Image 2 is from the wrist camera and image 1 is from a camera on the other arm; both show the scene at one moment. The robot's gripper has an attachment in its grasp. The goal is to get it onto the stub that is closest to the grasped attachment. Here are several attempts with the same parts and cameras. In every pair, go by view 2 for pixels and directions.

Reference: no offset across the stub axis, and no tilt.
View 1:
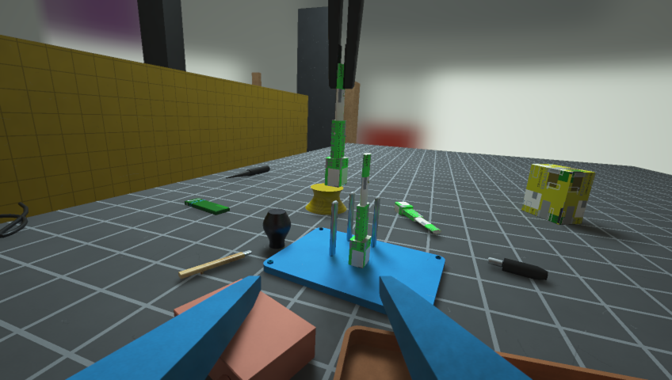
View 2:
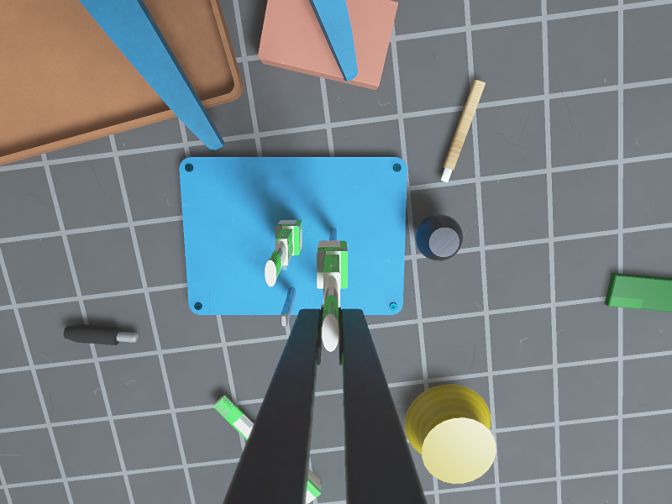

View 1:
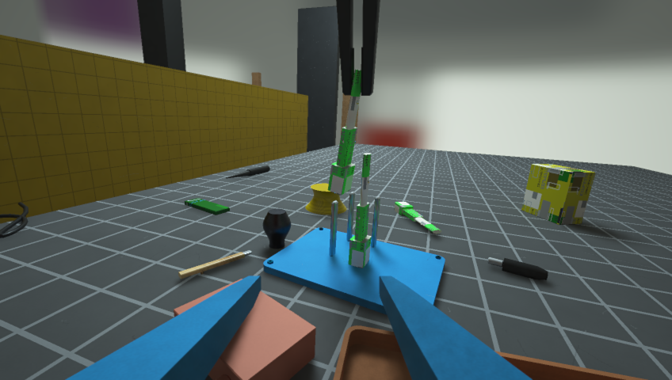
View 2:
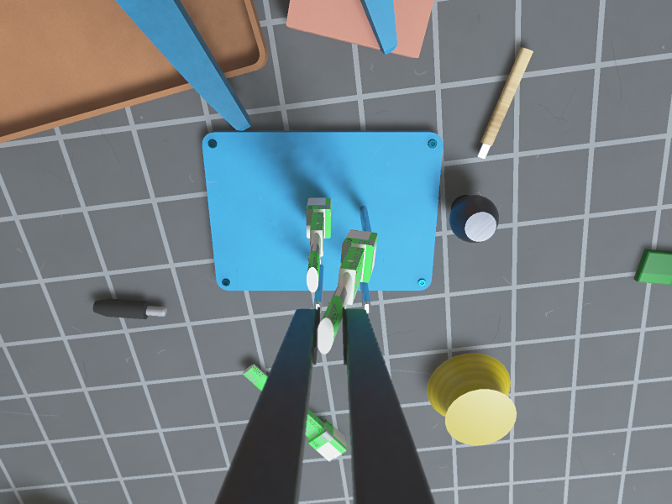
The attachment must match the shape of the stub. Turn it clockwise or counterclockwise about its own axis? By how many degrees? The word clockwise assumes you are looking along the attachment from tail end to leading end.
counterclockwise, 4.5 deg
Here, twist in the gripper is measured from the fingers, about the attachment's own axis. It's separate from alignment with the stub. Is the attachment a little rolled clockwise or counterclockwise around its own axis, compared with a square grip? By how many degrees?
clockwise, 4.9 deg
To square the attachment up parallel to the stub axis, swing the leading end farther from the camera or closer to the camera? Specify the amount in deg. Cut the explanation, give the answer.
closer, 7.4 deg
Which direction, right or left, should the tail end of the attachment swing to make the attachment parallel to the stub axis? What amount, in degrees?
right, 8.3 deg
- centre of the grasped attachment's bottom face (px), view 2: (361, 248)
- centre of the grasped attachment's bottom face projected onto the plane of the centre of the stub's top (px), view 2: (360, 239)

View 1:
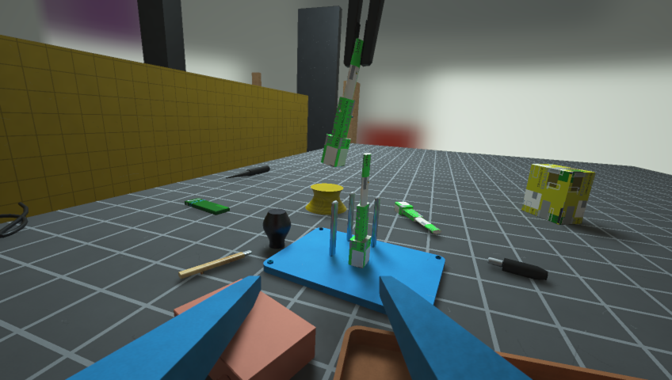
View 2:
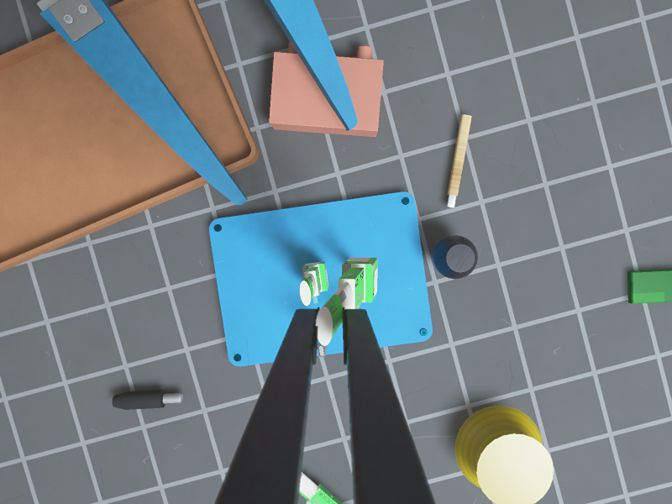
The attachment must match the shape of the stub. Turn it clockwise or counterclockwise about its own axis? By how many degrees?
counterclockwise, 8.2 deg
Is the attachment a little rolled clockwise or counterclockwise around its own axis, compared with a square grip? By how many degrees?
counterclockwise, 0.3 deg
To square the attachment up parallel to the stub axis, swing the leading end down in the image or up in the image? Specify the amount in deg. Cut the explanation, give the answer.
down, 4.1 deg
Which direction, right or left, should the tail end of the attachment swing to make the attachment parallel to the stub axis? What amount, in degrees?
right, 9.2 deg
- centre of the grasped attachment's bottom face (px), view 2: (363, 274)
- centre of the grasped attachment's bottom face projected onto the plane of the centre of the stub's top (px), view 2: (361, 269)

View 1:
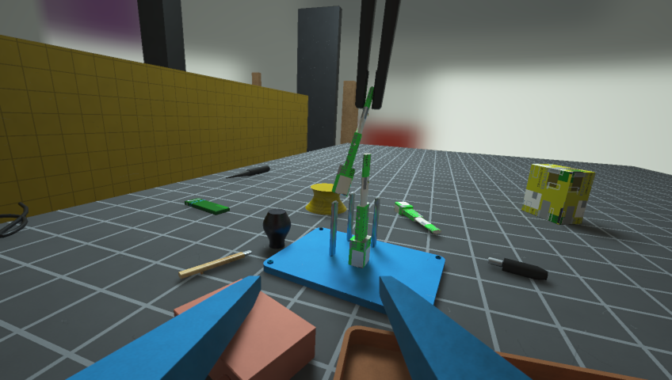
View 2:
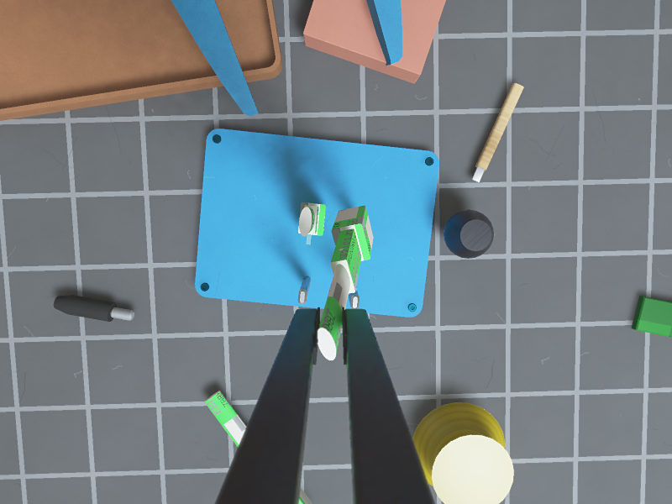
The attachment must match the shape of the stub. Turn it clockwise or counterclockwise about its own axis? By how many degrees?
clockwise, 19.6 deg
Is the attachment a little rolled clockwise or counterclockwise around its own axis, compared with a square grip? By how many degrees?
counterclockwise, 14.9 deg
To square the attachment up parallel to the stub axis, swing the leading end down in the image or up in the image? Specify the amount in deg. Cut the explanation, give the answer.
down, 20.2 deg
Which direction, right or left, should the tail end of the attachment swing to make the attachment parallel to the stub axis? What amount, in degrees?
right, 8.1 deg
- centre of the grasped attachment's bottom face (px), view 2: (355, 224)
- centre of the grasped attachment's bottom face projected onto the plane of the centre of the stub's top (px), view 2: (355, 224)

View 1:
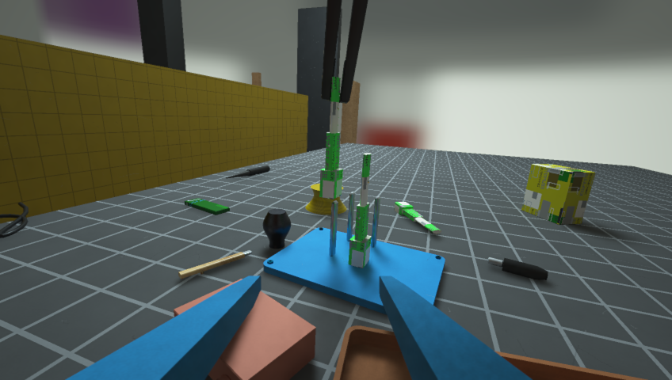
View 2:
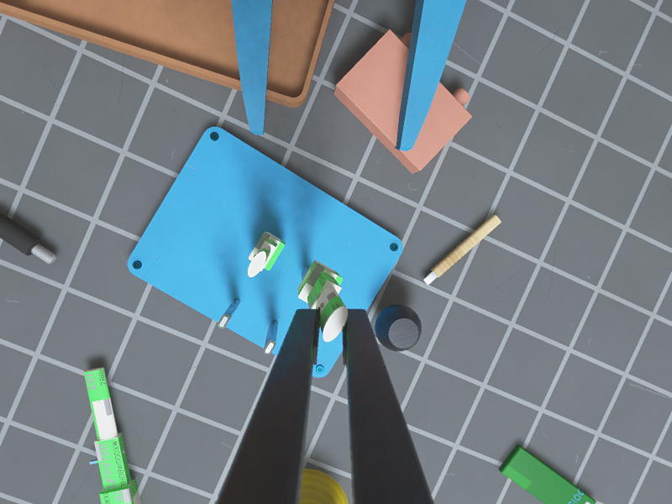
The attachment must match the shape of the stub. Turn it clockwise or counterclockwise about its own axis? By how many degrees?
clockwise, 1.2 deg
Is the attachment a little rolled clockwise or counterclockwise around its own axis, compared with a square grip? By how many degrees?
clockwise, 30.2 deg
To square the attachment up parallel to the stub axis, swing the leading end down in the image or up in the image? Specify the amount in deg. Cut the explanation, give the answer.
0.0 deg
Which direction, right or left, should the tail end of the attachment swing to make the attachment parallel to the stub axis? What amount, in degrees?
0.0 deg
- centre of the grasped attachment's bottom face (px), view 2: (317, 281)
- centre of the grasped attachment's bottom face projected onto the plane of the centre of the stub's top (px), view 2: (317, 279)

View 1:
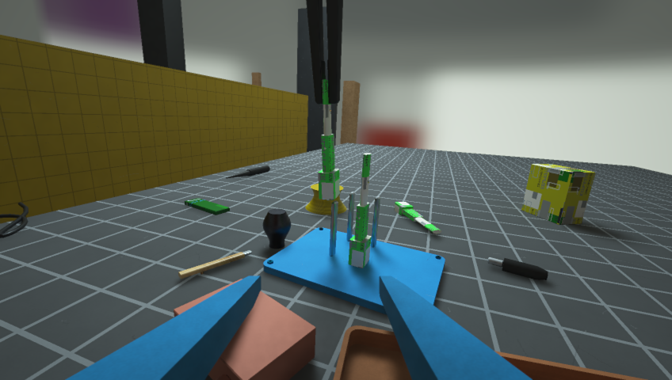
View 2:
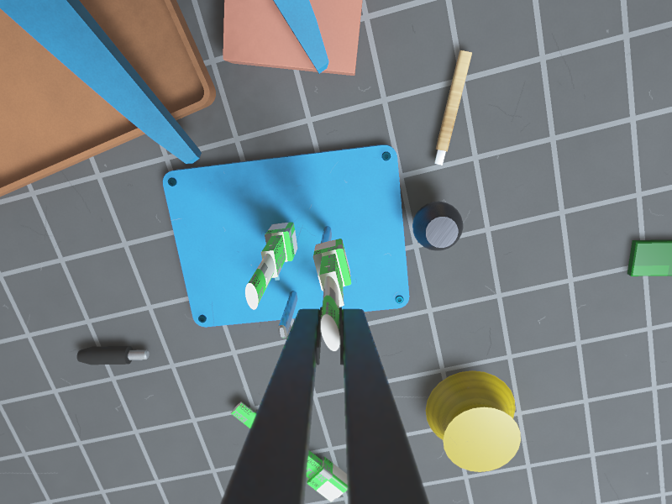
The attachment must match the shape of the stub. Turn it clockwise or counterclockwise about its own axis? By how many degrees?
clockwise, 7.1 deg
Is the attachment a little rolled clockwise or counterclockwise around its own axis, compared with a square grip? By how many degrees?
counterclockwise, 14.0 deg
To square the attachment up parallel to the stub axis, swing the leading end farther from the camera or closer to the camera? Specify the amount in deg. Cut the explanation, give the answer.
closer, 4.5 deg
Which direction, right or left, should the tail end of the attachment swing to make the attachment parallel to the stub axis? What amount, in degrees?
left, 1.4 deg
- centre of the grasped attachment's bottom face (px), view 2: (332, 257)
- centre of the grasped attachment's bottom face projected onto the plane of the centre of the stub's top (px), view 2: (332, 255)
